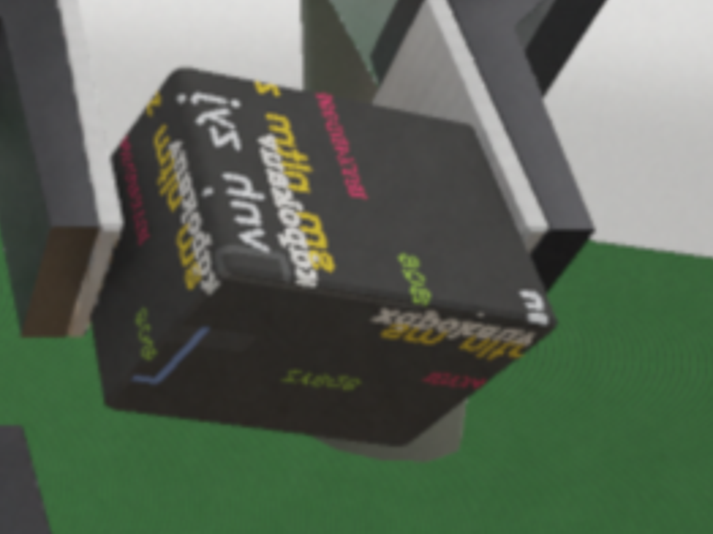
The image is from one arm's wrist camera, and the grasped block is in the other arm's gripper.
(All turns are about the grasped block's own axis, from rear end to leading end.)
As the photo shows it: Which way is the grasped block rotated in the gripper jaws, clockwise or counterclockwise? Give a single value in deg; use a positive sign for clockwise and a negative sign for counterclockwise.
14
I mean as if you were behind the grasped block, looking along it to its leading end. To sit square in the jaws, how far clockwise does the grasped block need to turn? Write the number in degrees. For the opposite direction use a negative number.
14
